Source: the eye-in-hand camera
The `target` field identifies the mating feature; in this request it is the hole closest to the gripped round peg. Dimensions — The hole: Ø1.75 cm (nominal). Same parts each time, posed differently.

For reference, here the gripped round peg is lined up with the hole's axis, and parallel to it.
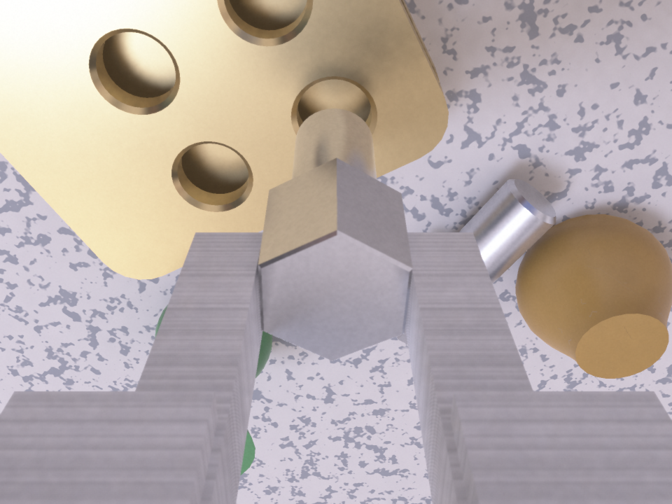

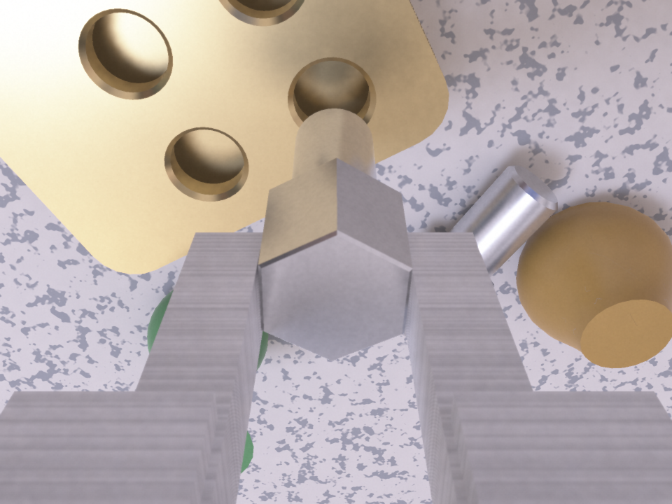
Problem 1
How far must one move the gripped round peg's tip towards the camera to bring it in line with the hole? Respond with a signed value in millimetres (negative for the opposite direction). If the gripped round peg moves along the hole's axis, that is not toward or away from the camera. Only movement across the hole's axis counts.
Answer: 5.0
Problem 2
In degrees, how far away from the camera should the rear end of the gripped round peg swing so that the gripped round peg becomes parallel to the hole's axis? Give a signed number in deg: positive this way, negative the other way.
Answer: -1
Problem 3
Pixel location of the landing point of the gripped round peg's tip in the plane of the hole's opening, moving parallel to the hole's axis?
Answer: (333, 121)

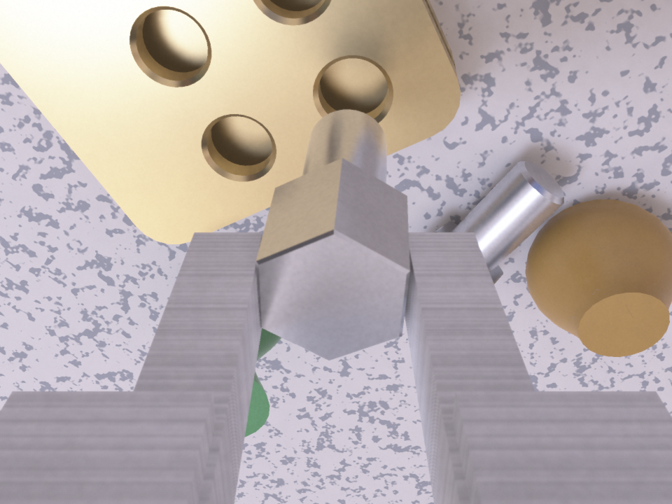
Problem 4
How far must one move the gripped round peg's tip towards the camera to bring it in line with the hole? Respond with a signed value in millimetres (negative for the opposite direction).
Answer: 0.0
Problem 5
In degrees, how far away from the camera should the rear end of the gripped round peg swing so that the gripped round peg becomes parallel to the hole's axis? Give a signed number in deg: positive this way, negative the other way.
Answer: 0
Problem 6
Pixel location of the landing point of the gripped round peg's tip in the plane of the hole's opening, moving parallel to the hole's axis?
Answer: (353, 94)

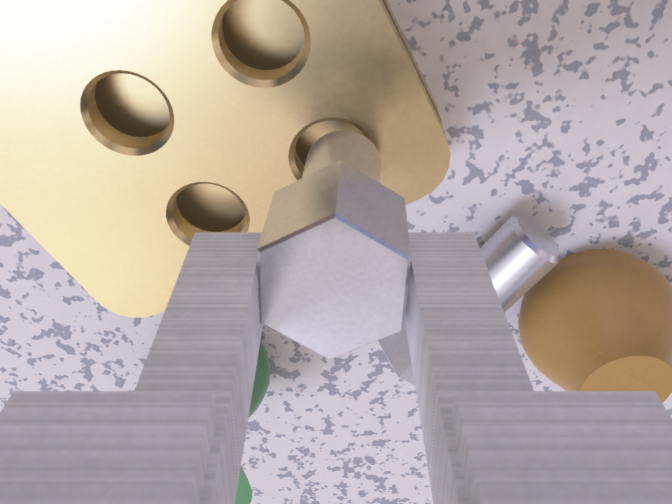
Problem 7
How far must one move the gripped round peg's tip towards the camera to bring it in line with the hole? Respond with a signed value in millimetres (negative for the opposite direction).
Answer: 0.2
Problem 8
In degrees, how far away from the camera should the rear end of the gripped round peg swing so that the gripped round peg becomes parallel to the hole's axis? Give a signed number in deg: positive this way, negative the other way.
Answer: 8
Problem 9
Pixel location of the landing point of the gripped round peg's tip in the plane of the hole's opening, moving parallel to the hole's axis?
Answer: (343, 159)

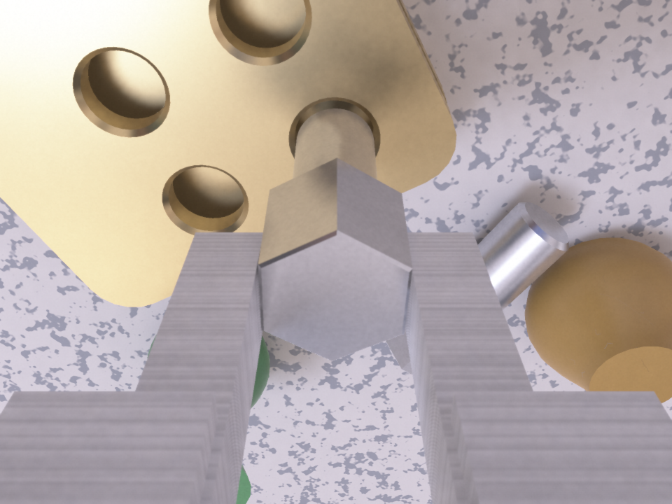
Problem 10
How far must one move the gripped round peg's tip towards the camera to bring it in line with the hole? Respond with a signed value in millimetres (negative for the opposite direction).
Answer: 0.2
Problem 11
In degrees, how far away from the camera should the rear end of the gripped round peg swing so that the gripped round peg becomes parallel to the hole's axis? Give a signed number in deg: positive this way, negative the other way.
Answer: 0
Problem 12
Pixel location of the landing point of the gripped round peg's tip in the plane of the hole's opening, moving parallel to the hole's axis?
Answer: (335, 141)

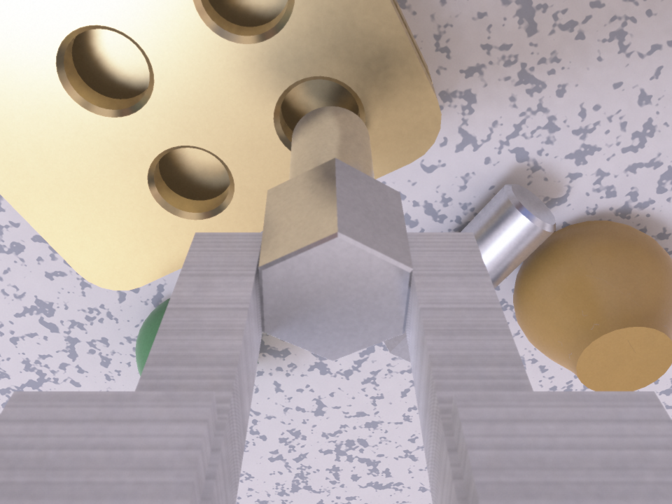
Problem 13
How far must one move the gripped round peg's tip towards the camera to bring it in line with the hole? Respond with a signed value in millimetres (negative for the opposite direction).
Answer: 3.2
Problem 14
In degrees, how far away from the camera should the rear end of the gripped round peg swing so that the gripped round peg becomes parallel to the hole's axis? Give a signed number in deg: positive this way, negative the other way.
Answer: -1
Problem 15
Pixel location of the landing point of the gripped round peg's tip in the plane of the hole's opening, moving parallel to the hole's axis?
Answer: (330, 133)

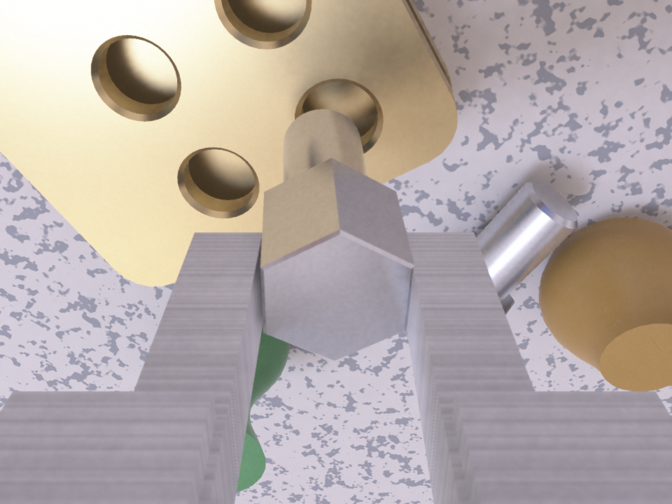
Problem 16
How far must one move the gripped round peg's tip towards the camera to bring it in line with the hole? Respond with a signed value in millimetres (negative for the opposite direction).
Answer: 1.9
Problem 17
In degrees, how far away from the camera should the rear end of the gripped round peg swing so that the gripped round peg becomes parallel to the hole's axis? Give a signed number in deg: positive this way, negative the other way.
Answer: 1
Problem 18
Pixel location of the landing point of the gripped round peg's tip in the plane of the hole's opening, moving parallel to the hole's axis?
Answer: (324, 126)

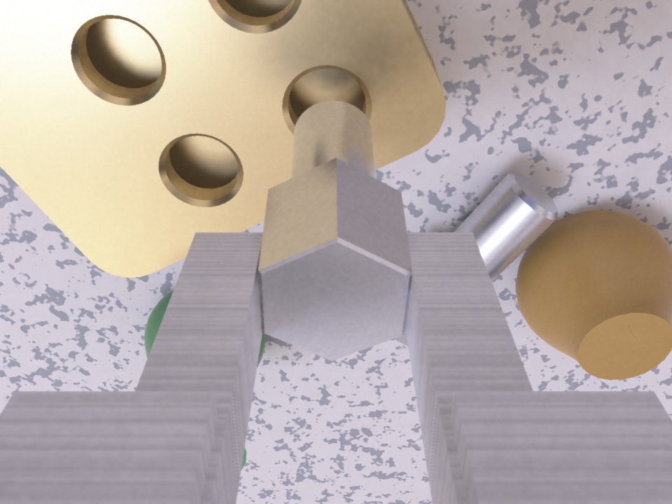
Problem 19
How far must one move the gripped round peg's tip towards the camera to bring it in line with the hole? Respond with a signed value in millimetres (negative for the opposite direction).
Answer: 2.1
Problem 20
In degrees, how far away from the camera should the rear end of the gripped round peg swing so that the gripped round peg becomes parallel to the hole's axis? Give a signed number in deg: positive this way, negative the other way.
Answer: -3
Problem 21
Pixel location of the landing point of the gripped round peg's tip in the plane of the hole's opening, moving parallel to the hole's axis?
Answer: (333, 117)
